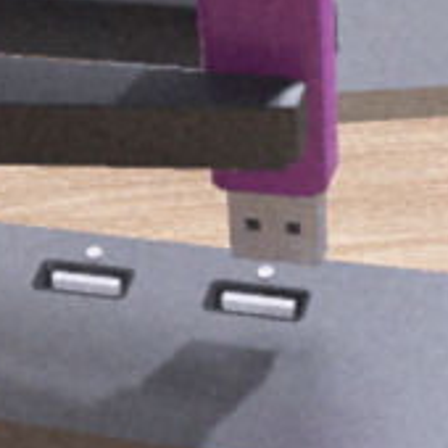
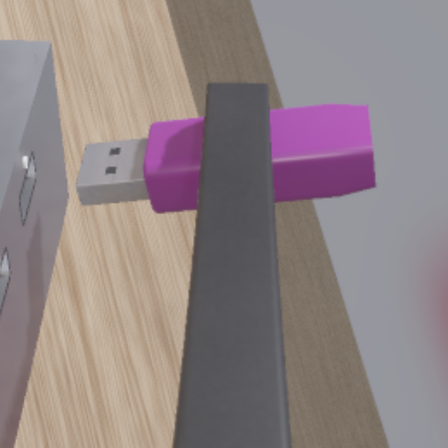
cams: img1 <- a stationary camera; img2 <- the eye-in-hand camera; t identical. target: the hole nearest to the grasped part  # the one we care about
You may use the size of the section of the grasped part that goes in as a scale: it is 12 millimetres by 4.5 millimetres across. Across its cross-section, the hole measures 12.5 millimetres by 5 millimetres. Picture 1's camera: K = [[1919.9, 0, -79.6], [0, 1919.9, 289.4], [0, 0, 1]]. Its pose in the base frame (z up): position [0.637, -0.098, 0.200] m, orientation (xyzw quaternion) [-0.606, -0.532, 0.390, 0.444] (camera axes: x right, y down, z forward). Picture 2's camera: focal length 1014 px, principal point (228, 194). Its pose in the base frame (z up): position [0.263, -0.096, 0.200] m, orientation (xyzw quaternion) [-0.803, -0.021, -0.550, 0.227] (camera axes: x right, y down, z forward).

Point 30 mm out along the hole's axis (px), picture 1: (240, 127)

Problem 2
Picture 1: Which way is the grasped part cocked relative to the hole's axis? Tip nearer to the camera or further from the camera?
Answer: Nearer

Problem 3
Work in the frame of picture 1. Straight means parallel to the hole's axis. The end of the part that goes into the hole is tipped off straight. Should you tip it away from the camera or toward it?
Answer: away
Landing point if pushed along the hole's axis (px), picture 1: (283, 302)
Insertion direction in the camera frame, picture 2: [-1.00, -0.02, 0.01]
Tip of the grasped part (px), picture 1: (279, 253)
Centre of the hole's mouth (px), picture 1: (256, 300)
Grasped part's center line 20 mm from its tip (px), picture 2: (198, 163)
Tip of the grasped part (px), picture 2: (83, 174)
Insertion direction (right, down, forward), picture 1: [0.18, 0.72, 0.67]
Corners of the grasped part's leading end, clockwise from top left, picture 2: (85, 143), (91, 163), (81, 207), (74, 186)
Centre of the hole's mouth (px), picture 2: (28, 187)
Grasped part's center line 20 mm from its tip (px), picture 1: (272, 120)
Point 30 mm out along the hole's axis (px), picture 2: (206, 190)
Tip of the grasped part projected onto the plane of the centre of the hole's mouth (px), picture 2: (31, 173)
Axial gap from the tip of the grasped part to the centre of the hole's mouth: 8.9 mm
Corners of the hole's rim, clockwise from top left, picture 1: (215, 282), (306, 293), (298, 318), (206, 307)

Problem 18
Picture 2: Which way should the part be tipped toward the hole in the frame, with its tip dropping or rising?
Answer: rising

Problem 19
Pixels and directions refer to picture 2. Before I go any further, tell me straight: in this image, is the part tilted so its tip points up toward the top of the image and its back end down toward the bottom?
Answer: No

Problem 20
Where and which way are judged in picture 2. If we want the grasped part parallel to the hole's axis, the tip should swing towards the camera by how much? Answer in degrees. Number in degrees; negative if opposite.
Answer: 7

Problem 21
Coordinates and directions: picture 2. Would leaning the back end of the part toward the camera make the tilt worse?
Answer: Yes
